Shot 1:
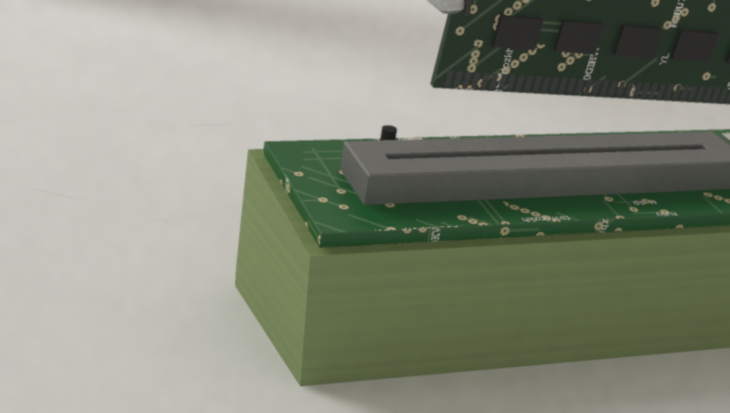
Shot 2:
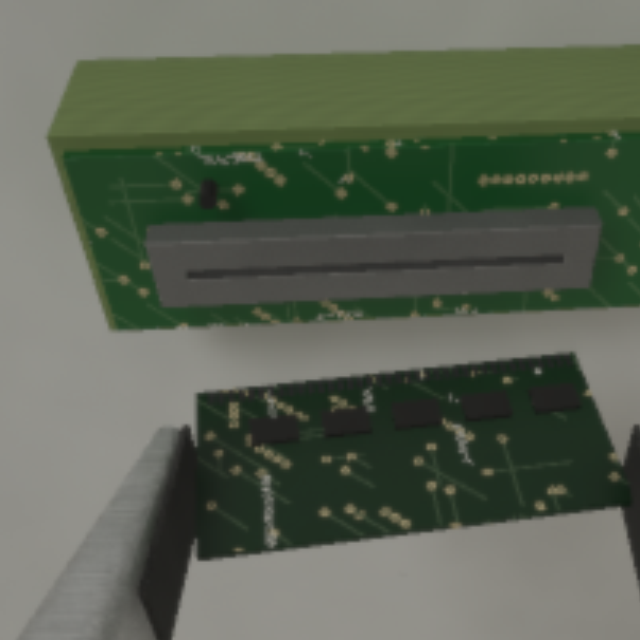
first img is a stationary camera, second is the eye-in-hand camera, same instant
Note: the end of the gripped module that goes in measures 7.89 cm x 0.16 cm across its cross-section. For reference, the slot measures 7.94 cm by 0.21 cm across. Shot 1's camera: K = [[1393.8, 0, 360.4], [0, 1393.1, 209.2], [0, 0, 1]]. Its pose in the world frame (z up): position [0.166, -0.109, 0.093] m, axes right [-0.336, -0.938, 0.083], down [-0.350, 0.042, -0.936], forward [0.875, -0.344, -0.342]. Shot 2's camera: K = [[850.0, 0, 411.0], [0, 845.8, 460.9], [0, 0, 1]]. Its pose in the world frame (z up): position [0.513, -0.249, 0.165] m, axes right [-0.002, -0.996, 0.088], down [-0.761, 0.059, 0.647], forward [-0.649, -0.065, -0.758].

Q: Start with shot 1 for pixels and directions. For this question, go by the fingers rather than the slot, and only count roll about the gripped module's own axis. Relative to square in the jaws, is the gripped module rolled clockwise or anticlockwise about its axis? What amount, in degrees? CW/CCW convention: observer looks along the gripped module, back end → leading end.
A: 0°
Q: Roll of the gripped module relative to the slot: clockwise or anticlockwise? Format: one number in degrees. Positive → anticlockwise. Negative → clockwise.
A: 0
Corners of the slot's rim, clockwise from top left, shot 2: (193, 271), (558, 255), (557, 264), (195, 280)
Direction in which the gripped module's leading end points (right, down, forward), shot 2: [-0.16, -0.76, 0.63]
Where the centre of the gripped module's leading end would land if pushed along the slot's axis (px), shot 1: (583, 177)
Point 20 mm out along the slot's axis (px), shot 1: (571, 68)
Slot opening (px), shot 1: (553, 151)
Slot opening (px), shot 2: (378, 267)
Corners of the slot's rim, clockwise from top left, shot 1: (391, 154), (698, 144), (703, 148), (394, 158)
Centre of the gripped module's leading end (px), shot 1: (601, 96)
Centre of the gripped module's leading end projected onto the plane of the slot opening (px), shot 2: (383, 316)
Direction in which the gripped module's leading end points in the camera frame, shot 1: [-0.21, 0.86, 0.46]
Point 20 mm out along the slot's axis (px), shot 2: (384, 328)
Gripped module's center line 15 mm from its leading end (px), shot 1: (622, 30)
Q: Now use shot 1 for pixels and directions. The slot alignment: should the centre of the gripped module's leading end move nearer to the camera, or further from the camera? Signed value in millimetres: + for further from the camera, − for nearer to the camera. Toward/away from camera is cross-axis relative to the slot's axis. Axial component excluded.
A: 11
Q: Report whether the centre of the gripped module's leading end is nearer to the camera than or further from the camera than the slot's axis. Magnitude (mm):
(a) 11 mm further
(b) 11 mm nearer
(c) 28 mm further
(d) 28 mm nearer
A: b
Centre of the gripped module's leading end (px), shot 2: (389, 374)
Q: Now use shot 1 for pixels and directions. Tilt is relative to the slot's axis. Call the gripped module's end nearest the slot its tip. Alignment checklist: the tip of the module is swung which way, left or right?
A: left
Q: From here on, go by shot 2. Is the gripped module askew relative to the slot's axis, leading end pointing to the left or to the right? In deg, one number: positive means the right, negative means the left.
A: -4
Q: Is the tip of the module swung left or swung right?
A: It's swung left.
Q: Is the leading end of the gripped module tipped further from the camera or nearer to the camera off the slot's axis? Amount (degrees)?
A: Nearer, 2°
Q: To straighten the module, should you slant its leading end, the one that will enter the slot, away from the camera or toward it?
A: away
